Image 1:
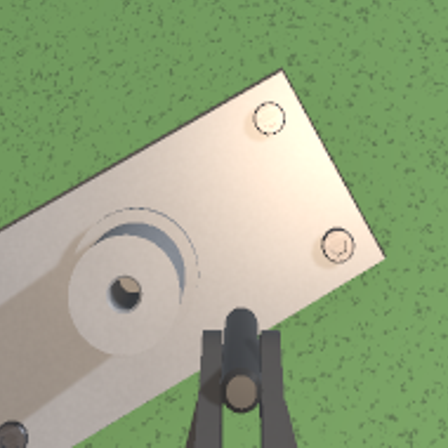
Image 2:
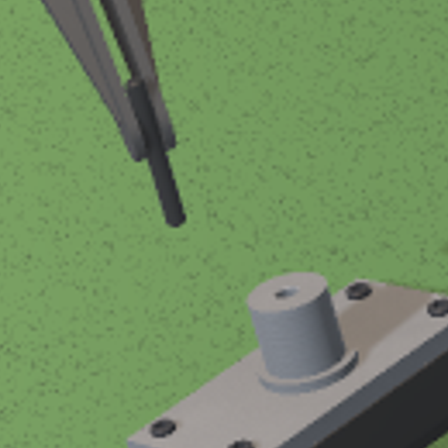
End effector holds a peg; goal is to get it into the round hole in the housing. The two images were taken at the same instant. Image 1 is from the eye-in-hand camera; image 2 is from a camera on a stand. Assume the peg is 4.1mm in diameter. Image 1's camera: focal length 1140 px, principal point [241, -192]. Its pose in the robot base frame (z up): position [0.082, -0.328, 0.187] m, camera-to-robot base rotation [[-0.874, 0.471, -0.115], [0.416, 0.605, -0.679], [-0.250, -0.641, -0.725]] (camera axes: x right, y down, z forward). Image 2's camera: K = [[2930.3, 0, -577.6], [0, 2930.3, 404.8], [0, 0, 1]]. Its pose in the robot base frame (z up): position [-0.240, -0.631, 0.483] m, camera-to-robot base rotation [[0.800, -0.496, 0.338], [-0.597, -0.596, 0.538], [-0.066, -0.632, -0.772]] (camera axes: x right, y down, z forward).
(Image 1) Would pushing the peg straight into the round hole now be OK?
No. Move the peg 16.7 mm left. Then guide it straight in.

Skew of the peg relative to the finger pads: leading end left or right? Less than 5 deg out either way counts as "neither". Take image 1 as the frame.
neither

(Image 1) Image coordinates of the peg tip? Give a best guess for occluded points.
[241, 324]

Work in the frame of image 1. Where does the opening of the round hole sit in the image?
[124, 294]

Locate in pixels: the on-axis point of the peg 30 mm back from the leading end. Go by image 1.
[241, 386]

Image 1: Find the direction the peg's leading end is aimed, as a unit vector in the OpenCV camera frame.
[0.00, 0.24, 0.97]

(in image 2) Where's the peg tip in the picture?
[177, 224]

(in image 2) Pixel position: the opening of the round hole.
[286, 291]

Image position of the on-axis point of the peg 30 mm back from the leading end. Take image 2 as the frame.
[136, 90]

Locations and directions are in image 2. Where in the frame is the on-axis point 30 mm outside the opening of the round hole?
[248, 161]

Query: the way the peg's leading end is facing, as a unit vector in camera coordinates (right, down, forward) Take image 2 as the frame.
[0.36, 0.85, 0.38]

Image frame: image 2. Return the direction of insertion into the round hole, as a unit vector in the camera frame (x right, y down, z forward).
[0.36, 0.85, 0.38]

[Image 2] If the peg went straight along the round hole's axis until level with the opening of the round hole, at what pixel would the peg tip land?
[207, 321]

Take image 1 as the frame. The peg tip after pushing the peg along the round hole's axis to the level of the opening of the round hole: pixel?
[241, 292]

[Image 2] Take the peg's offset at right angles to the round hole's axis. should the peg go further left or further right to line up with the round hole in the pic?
further right

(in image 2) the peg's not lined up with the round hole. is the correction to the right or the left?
to the right
